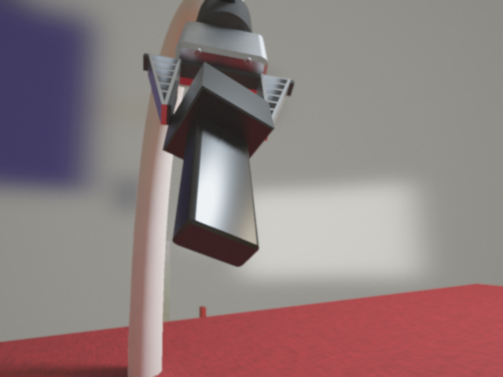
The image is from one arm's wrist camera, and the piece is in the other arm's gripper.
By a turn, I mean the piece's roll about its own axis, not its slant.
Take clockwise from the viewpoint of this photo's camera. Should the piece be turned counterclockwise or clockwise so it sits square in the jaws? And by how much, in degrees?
counterclockwise, 23 degrees
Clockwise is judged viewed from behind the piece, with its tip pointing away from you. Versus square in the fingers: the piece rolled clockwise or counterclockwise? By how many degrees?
counterclockwise, 23 degrees
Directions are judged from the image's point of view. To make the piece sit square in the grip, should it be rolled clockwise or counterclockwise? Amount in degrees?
counterclockwise, 23 degrees
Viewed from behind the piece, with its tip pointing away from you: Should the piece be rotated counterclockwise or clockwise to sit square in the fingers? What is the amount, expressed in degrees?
clockwise, 23 degrees
